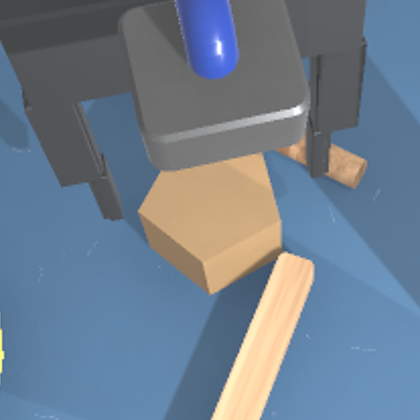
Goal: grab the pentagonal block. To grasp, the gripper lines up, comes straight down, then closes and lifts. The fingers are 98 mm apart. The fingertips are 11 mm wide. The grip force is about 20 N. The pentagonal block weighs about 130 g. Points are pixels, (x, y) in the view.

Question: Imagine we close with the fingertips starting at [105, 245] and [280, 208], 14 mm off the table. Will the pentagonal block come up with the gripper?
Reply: Yes
